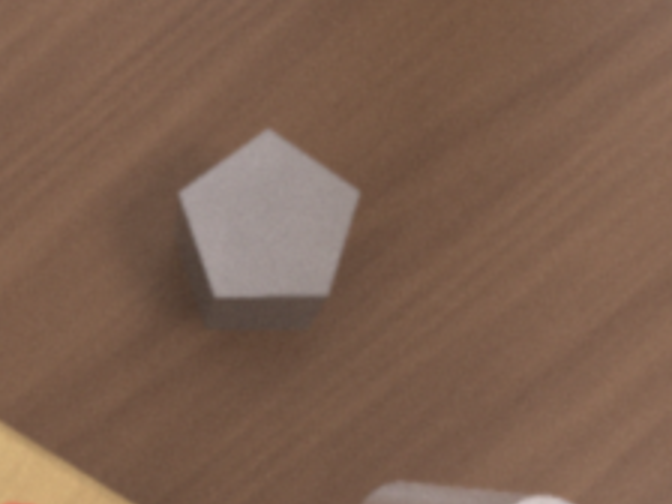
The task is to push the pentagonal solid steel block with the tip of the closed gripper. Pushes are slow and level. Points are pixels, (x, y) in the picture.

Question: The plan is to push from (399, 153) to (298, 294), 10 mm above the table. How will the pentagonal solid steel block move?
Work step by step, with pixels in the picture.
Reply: In the picture, it goes mostly down.
The center of mass is at (262, 241). Projected to the push's height, it's at (259, 250).
The push's line passes right of the center of mass.
Pushing down, right of the center of mass, turns it clockwise.
Answer: It slides, and turns clockwise by about 45° (seen from above).
